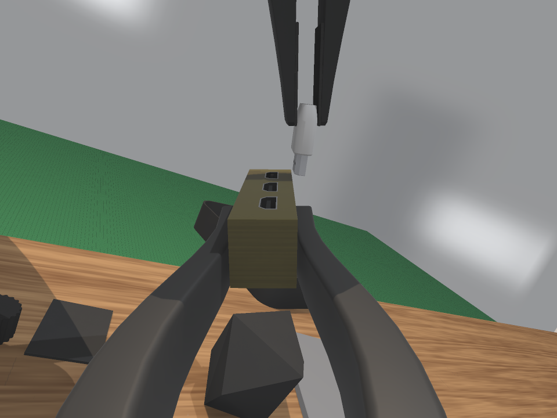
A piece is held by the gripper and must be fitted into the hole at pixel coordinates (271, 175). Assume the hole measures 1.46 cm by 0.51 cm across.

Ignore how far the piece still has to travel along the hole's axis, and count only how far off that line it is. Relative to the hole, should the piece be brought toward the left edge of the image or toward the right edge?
It should be brought toward the left edge.
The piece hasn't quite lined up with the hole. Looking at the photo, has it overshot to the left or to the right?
It has overshot to the right.
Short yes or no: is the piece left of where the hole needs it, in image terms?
No
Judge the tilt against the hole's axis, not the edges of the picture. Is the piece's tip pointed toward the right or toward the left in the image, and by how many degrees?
Toward the left, 7.0°
